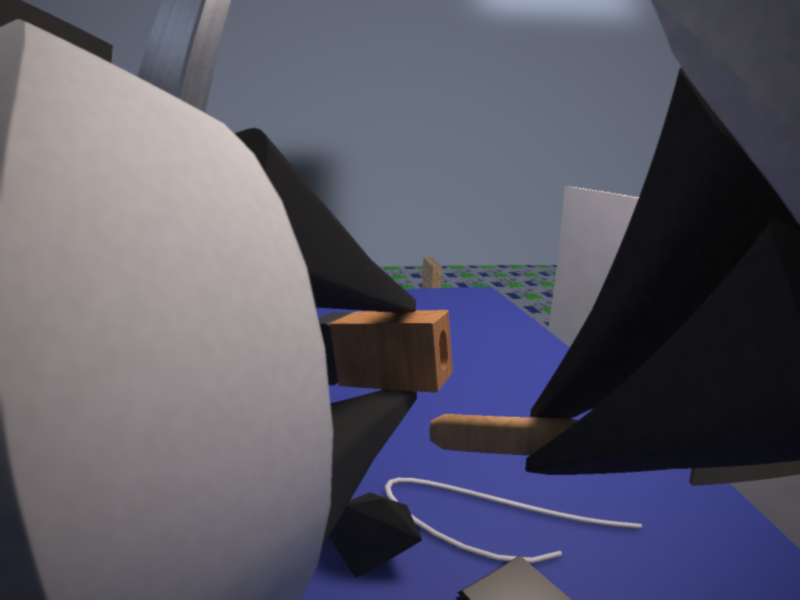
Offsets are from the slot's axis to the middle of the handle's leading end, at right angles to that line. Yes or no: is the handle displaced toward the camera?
Yes
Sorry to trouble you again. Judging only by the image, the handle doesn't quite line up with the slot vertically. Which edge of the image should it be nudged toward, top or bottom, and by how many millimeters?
Top, 25.6 mm
